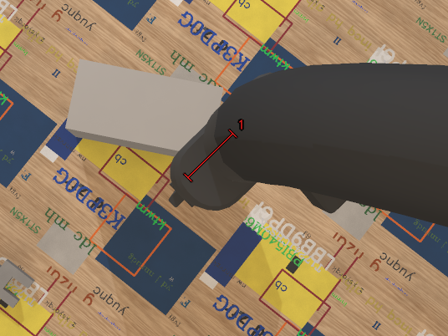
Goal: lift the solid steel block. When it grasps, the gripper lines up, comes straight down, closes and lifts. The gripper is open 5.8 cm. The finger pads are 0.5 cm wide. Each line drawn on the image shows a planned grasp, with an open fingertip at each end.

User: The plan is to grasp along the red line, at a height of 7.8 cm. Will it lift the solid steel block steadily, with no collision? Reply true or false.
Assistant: false
